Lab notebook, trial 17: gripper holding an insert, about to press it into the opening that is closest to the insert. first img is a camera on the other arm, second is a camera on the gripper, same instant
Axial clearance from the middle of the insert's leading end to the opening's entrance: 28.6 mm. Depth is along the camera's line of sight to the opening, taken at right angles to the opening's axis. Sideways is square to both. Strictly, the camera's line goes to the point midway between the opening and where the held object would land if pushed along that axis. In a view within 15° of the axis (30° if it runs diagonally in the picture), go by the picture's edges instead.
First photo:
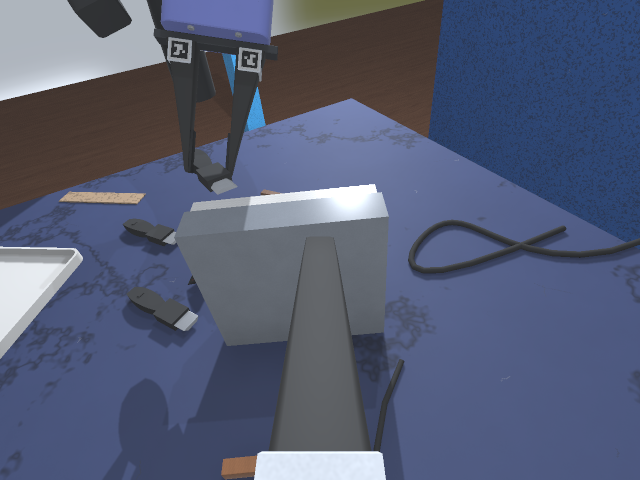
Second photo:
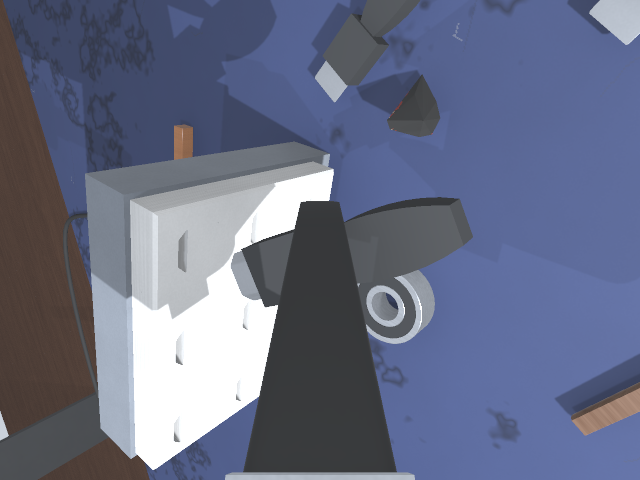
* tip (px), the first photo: (227, 188)
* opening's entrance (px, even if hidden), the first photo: (224, 212)
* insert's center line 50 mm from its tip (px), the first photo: (200, 164)
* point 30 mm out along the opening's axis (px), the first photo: (231, 187)
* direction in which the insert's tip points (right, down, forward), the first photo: [0.60, 0.49, -0.64]
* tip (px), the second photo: (239, 279)
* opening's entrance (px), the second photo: (182, 252)
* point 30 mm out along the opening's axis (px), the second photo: (242, 288)
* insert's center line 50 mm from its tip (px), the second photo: (363, 247)
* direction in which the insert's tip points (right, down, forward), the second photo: [-0.73, 0.21, 0.65]
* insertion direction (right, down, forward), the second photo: [-0.78, -0.36, 0.51]
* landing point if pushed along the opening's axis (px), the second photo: (182, 245)
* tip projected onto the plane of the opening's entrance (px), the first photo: (220, 212)
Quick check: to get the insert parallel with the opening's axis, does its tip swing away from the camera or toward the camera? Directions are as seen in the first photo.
away
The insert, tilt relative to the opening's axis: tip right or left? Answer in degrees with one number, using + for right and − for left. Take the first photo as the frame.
+30
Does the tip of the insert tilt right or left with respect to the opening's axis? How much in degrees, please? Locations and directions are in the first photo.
right, 30°
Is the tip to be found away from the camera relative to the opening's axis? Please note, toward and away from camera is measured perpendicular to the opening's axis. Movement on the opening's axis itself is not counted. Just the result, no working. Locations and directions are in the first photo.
yes
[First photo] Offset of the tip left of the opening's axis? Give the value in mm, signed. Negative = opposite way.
+2.5
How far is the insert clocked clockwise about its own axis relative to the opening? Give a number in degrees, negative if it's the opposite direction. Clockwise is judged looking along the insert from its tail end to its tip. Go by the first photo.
-3
